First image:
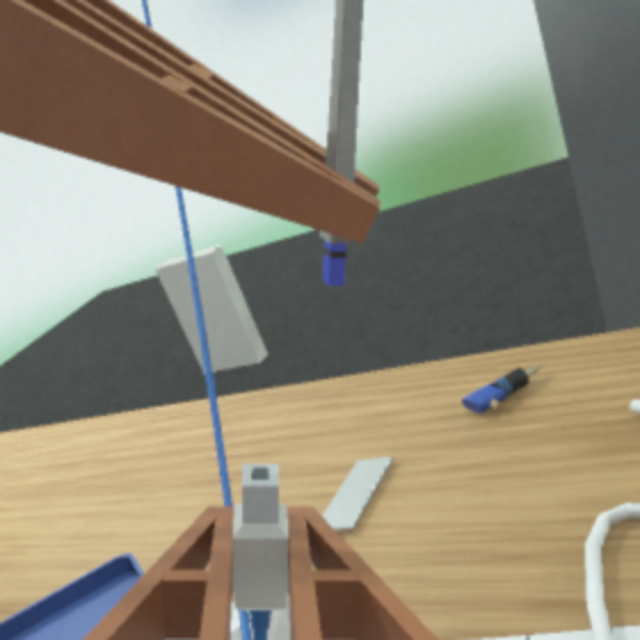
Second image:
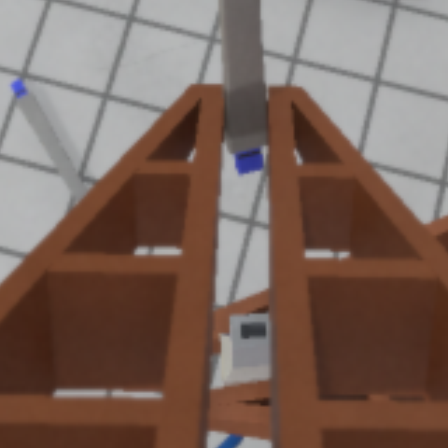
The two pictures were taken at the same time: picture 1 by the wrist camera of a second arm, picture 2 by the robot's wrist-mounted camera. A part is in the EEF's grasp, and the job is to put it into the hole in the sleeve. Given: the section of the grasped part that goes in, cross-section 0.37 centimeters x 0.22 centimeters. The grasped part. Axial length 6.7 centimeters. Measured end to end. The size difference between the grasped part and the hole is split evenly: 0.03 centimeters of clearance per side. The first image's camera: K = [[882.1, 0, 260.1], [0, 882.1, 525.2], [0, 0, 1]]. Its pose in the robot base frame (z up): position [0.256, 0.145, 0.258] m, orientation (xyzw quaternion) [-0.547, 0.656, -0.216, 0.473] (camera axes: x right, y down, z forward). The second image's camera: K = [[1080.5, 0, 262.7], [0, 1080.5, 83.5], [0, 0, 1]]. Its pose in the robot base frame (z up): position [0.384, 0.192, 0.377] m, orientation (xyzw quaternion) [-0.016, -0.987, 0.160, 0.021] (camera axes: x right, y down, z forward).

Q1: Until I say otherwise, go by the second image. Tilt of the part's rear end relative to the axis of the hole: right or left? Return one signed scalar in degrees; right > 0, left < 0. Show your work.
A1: Leading end at (249, 166)
30 mm back along its center line: (240, 19)
If it were straight, that would be at (251, 22)
The difference has a component of 10.8 px left
At about 8.05 px/mm, that's 10.8 / 8.05 = 1.3 mm
Its rear end leans asin(1.3 / 30) = 2° that way, so its leading end points right
=> -2
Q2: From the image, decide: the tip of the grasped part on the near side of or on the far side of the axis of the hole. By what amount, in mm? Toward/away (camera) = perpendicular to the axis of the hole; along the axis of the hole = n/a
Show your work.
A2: The second image: leading end at (249, 166), hole at (253, 330)
The first image: leading end at (333, 283), hole at (260, 474)
Let g be the gap along the axis, d the offset away from the second image's camera, and s the offset to the right in the second image
s ≈ -1.2 mm
In the second image it looks 23.1 mm out along the axis: 0.47 g + 0.88 d + 0.01 s = 23.1
In the first image it looks 26.6 mm out along the axis: 0.89 g - 0.05 d - 0.46 s = 26.6
Solving: g = 29.8 mm, d = 10.3 mm
=> far side, 10.3 mm
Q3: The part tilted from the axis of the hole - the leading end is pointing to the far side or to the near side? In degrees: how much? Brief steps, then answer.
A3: If it were straight, the part would be seen about 37° from end-on
It's seen about 38° from end-on
Its rear end leans 38 - 37 = 1° to the far side, so its leading end points to the near side
=> near side, 1°
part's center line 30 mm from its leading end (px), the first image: (347, 37)
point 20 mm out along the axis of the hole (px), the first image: (260, 351)
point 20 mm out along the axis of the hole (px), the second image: (255, 263)
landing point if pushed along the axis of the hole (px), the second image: (247, 275)
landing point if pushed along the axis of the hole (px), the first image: (325, 473)
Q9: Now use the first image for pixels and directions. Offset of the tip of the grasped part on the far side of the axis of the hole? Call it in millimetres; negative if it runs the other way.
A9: 0.5
